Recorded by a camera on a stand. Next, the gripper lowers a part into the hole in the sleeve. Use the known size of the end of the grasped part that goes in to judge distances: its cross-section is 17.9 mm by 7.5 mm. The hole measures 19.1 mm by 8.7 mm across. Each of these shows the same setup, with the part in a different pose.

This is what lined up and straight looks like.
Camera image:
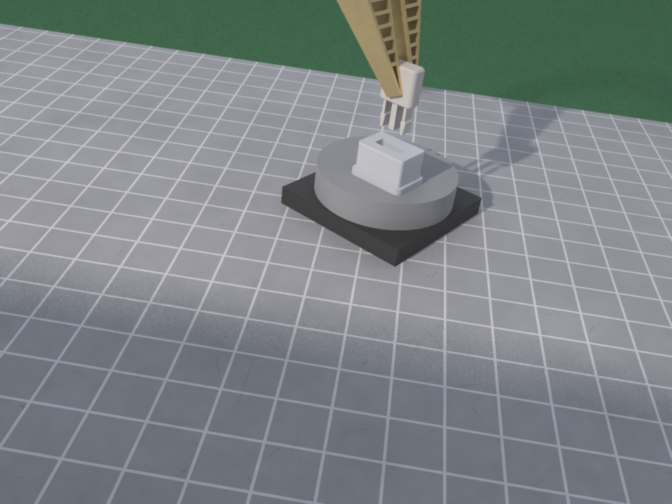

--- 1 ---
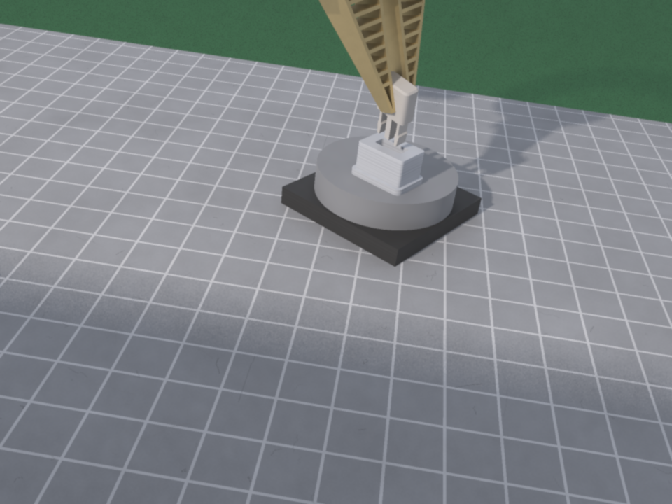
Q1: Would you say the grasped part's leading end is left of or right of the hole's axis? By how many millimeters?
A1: 1 mm left
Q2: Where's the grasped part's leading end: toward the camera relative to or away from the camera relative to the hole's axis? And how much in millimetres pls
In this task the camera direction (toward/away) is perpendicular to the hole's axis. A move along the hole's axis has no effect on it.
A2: 2 mm away
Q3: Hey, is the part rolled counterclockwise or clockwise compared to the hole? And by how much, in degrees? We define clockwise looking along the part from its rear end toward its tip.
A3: 8° clockwise
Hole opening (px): (391, 145)
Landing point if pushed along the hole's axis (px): (389, 144)
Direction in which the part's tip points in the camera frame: [-0.07, 0.66, 0.75]

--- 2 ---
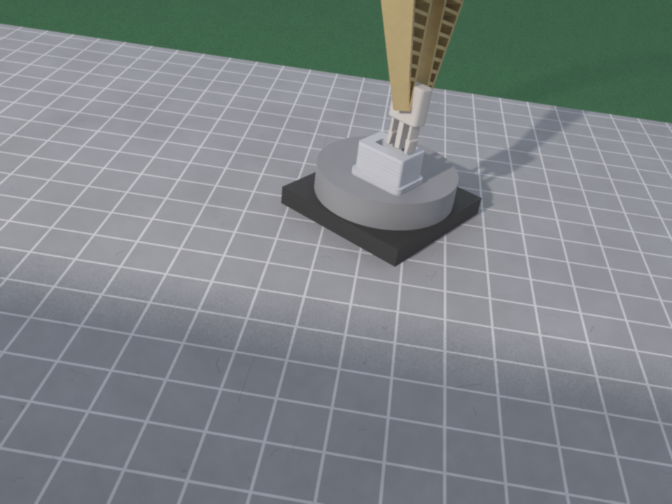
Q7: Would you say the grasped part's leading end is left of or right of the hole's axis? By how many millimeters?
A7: 5 mm right
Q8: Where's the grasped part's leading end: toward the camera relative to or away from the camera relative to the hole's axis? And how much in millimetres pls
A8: 3 mm toward
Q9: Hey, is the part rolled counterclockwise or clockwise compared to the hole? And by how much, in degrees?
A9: 9° clockwise
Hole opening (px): (391, 145)
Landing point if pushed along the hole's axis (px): (400, 149)
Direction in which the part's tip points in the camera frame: [-0.15, 0.86, 0.49]

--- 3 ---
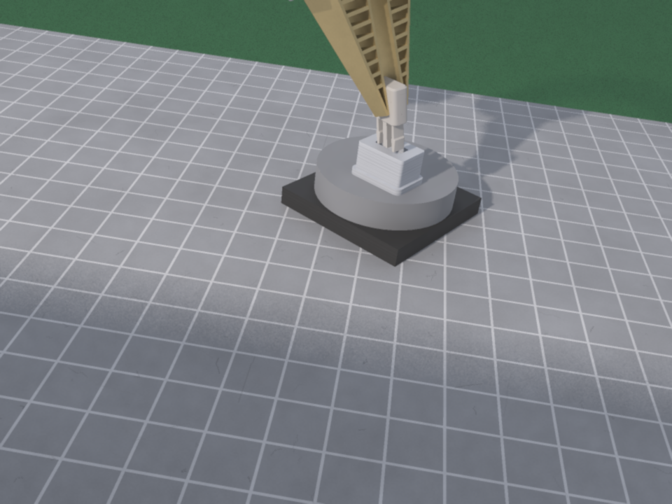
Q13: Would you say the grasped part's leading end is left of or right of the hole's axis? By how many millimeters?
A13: 1 mm left
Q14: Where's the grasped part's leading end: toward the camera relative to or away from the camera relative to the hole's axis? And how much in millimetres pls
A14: 3 mm toward
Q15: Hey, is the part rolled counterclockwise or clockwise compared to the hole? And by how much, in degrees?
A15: 16° clockwise
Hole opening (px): (391, 145)
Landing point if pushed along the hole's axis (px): (390, 147)
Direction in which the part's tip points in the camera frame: [0.06, 0.83, 0.56]

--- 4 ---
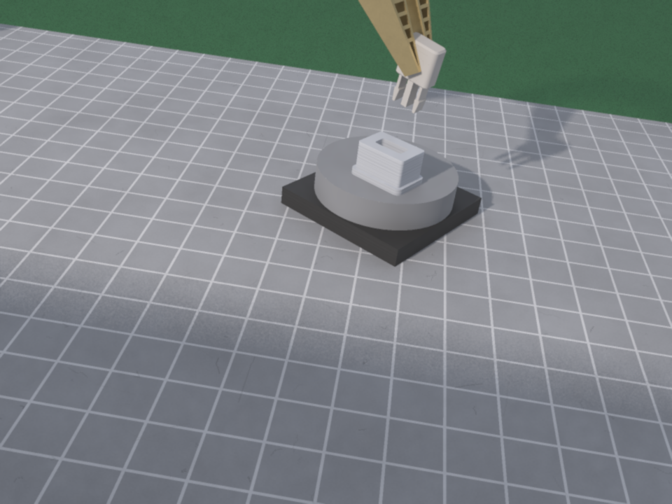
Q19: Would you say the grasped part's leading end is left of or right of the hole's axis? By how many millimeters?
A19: 5 mm right
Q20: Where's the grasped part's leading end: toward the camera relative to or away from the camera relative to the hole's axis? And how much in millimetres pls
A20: 3 mm toward
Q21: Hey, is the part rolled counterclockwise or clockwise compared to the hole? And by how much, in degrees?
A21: 0°
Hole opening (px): (391, 145)
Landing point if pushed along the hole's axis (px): (399, 149)
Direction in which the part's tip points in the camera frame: [-0.20, 0.72, 0.66]
